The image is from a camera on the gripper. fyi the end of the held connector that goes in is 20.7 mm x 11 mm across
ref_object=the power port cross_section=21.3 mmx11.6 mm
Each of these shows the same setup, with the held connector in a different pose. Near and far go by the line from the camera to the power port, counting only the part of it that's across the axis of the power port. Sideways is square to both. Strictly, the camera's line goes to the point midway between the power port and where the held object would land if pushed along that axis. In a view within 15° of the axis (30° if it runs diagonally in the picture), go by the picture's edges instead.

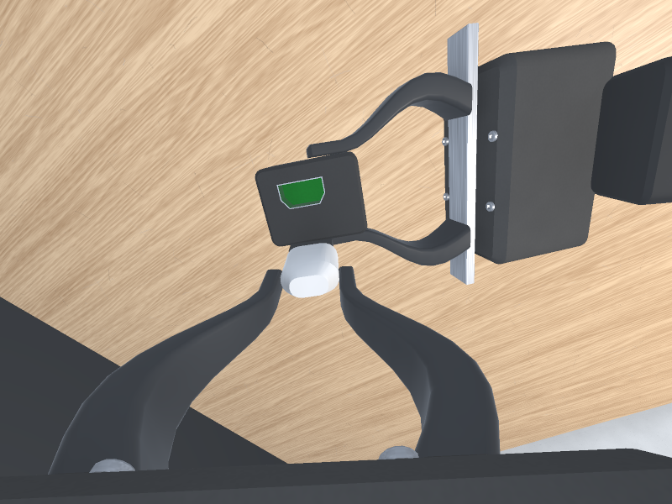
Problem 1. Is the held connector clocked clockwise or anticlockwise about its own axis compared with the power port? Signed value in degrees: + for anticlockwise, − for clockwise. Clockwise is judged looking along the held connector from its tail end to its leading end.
-1.9
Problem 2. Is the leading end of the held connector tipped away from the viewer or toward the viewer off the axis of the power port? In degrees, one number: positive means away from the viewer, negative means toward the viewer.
-1.0
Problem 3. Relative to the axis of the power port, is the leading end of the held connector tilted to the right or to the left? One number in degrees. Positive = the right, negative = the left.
-4.8

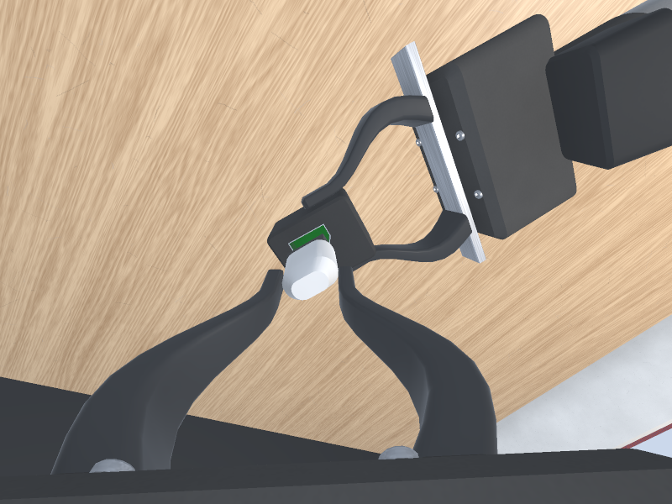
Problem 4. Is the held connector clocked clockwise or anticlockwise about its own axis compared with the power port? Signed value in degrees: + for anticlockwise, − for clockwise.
+0.9
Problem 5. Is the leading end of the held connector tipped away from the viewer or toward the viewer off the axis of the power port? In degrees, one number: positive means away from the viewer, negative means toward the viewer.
+1.1
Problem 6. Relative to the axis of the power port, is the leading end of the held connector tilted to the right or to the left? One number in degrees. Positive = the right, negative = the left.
-1.8

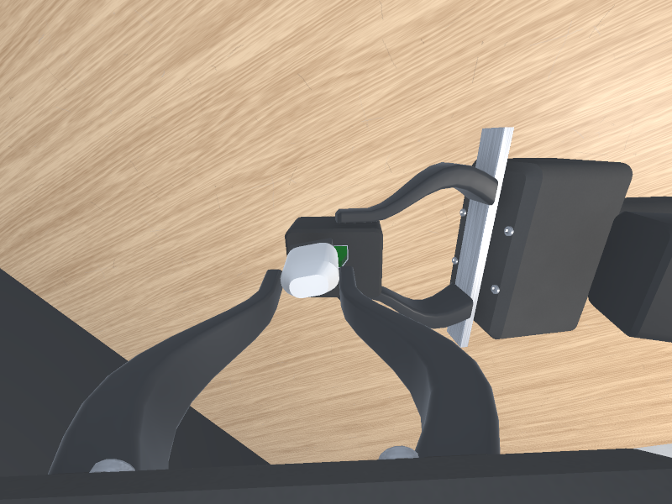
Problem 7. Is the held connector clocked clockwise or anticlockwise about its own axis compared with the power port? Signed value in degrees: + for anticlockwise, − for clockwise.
+8.9
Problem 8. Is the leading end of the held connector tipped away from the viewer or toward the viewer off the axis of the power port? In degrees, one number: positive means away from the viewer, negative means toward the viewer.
0.0
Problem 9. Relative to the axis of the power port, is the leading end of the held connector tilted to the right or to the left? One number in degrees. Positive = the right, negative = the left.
-5.7
